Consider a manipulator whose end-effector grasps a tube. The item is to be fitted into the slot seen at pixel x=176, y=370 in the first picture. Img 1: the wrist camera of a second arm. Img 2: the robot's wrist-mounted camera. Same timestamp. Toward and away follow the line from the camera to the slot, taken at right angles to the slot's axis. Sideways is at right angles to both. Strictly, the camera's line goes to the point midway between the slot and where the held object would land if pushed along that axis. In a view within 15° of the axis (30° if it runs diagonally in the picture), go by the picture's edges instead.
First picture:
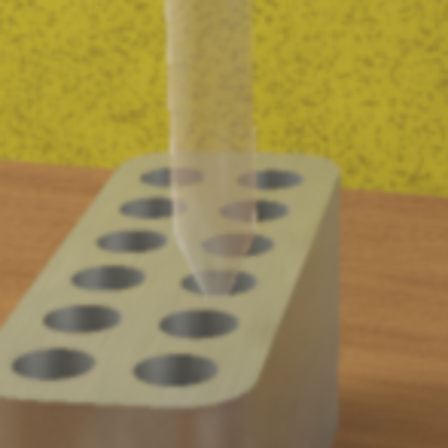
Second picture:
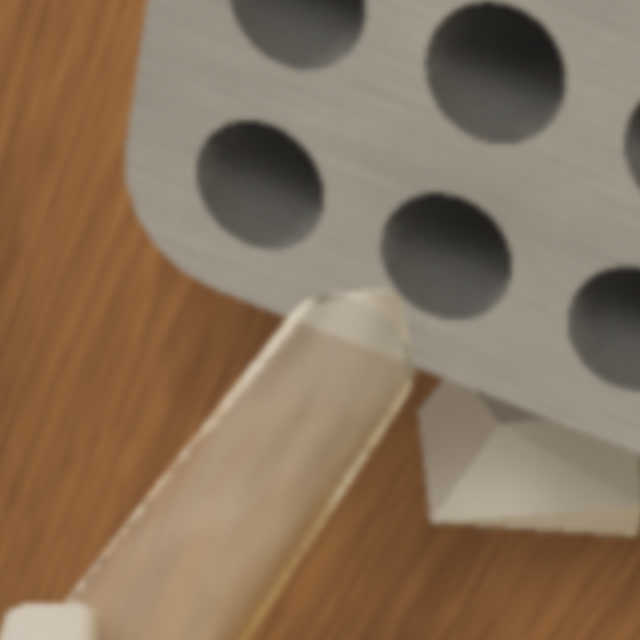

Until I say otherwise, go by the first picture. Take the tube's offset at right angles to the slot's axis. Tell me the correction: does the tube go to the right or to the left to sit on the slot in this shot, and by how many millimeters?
To the left, 6.7 millimeters
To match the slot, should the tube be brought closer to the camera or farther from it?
Closer
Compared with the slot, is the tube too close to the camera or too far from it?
Too far
